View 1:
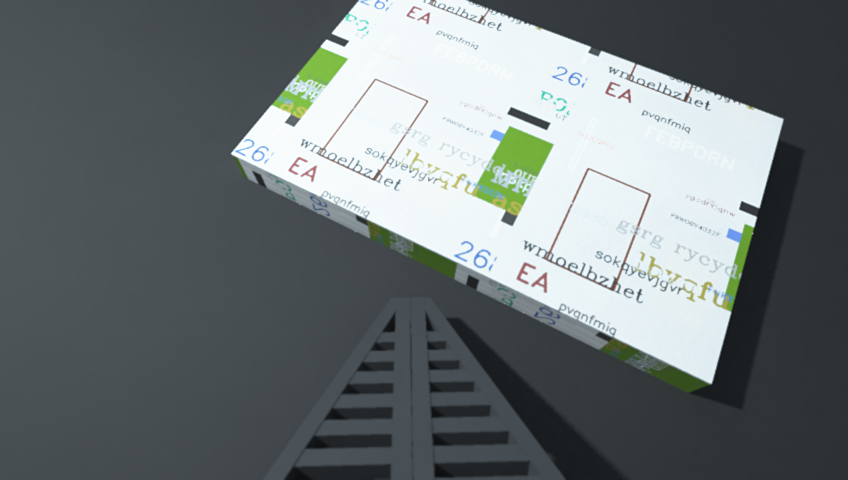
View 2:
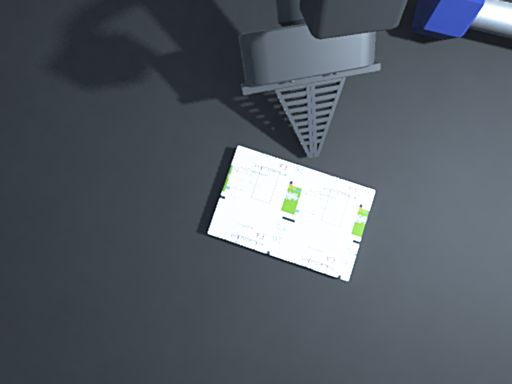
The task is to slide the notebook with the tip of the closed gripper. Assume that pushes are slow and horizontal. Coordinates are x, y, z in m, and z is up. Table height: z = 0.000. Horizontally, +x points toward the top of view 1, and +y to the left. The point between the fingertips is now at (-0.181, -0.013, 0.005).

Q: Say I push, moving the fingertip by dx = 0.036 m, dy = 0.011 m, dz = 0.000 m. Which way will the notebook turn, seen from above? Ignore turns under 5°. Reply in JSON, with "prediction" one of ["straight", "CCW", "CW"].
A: {"prediction": "CW"}

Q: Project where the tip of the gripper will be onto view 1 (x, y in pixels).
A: (369, 182)

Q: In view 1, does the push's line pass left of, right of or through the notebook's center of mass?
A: Left of it

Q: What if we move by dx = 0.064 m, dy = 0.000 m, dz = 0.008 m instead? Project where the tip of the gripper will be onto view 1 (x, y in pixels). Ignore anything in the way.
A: (412, 84)

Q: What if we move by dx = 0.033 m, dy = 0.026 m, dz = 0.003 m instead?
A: (312, 184)

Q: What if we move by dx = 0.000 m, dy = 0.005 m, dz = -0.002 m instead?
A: (391, 310)
